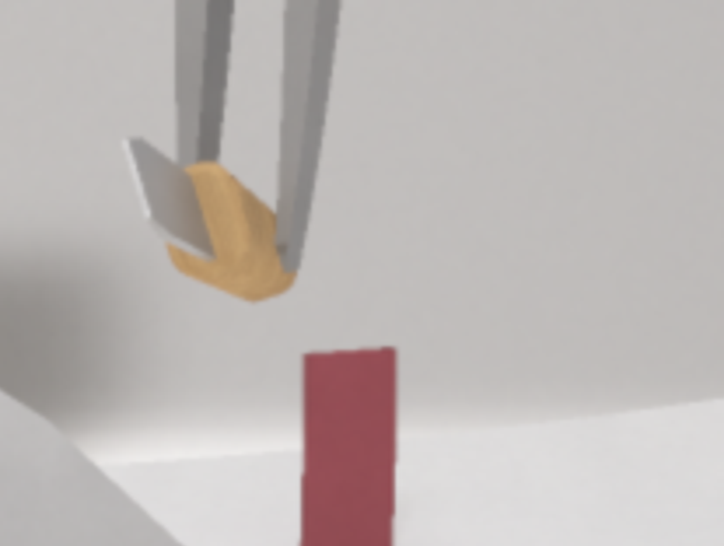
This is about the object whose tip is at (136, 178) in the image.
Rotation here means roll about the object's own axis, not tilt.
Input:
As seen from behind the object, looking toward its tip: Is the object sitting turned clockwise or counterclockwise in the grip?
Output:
clockwise
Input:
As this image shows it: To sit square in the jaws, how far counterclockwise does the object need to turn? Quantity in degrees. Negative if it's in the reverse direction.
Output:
-18
